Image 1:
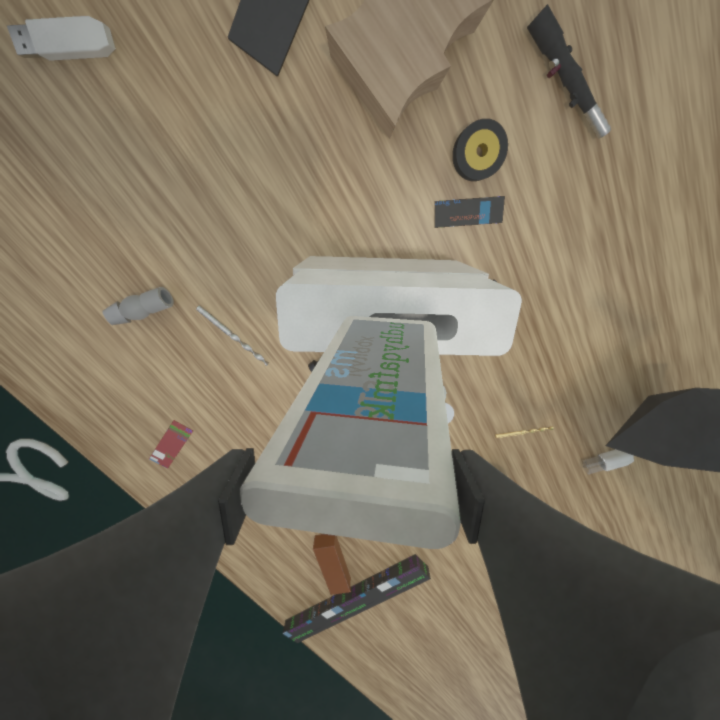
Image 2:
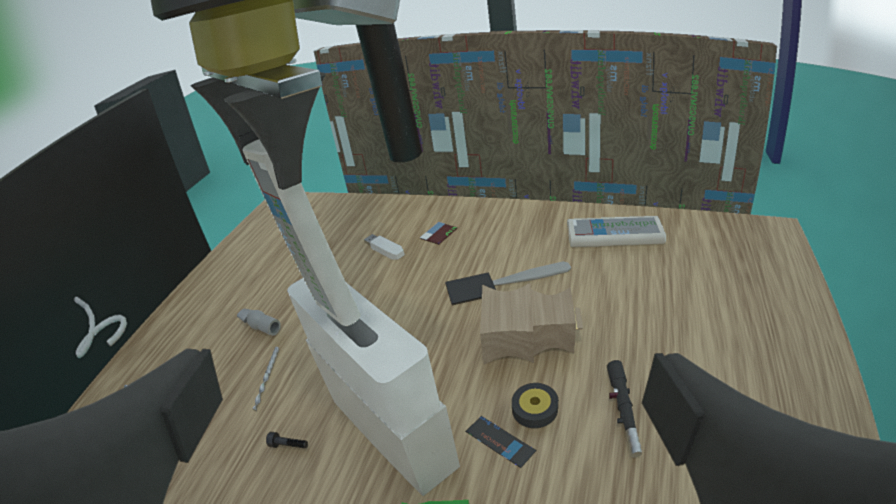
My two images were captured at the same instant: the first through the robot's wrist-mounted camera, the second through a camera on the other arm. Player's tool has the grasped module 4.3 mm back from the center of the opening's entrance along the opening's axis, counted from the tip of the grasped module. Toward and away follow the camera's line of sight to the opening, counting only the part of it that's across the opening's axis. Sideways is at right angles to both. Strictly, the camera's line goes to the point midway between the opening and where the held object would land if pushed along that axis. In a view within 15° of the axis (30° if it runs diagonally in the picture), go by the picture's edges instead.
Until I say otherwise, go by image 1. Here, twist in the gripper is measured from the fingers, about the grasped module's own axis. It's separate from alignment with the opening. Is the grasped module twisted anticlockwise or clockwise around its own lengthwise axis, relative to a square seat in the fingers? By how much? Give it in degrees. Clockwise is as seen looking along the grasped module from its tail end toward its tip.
0 degrees

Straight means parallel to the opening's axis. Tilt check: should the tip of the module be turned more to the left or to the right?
left

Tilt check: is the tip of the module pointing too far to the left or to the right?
right

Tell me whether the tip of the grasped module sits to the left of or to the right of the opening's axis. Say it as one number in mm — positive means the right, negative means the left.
-9.8

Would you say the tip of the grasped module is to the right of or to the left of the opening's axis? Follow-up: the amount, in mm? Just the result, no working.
left, 9.8 mm

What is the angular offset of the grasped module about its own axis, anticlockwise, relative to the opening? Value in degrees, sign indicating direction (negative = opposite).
0
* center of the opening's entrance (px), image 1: (412, 327)
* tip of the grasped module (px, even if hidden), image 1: (388, 330)
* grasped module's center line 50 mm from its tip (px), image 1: (374, 391)
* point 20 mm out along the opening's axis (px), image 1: (419, 342)
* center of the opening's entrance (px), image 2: (351, 324)
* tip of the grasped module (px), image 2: (337, 309)
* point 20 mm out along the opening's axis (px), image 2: (340, 295)
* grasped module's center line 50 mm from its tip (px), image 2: (298, 227)
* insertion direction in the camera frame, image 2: [0.13, 0.81, 0.58]
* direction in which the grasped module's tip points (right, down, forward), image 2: [0.27, 0.83, 0.49]
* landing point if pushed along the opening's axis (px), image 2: (340, 315)
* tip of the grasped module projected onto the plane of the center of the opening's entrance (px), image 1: (387, 327)

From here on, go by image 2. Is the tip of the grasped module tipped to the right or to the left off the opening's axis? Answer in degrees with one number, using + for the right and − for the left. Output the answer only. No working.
6

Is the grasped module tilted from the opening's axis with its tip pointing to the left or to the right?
right

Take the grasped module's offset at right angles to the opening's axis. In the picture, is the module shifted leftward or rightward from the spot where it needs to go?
It's shifted leftward.

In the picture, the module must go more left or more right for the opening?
More right
